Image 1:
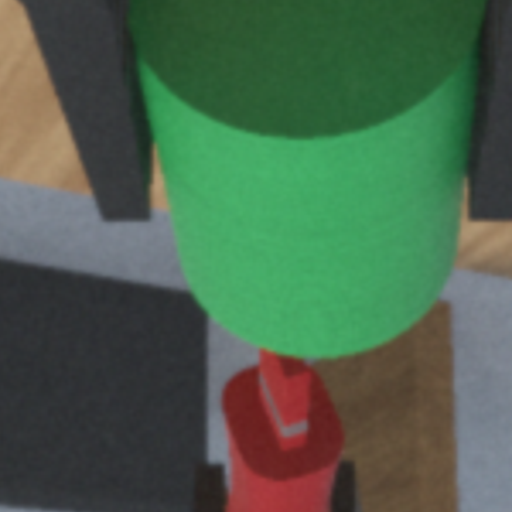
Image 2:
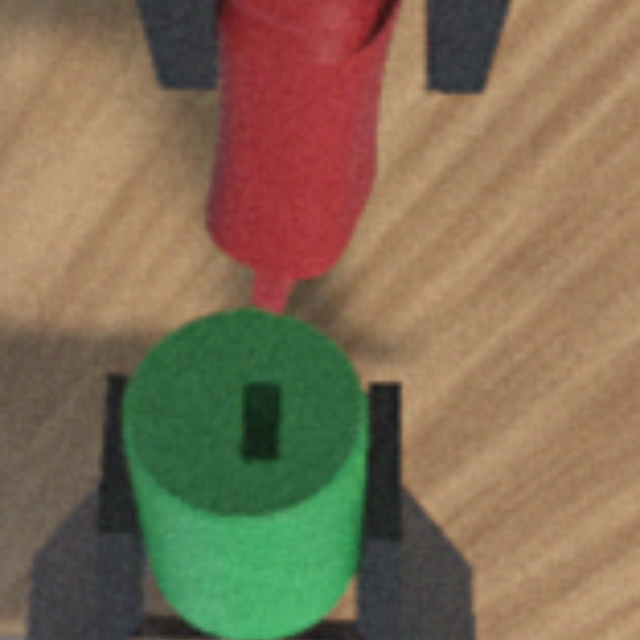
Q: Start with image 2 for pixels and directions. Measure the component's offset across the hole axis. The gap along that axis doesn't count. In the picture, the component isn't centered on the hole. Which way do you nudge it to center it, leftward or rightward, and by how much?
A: Leftward, 3 mm
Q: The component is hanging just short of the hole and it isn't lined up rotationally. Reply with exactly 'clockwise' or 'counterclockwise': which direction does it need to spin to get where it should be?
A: counterclockwise
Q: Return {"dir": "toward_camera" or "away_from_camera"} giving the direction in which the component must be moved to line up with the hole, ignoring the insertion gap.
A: {"dir": "toward_camera"}
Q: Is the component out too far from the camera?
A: Yes
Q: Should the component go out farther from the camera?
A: No
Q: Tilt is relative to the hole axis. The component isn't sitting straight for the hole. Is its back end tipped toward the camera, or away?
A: Toward
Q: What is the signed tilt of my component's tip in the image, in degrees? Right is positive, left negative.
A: -3°
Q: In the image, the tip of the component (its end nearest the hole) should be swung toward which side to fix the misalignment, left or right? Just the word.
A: right
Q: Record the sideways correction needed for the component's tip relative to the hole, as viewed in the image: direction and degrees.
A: Right, 3°
